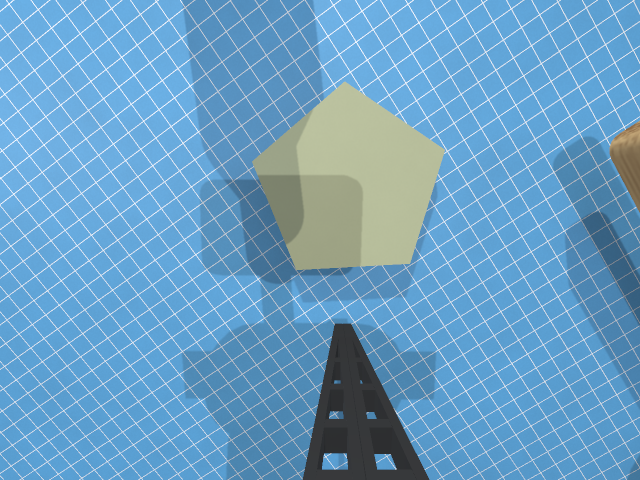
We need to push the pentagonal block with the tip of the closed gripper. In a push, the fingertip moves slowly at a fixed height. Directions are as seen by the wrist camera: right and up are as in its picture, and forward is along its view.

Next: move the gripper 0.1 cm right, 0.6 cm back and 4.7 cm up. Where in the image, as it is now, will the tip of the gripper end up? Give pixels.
[346, 231]

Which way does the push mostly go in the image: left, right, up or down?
up

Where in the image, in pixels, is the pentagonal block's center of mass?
[348, 188]

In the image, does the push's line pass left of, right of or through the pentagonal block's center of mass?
Through it

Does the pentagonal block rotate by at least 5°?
No.
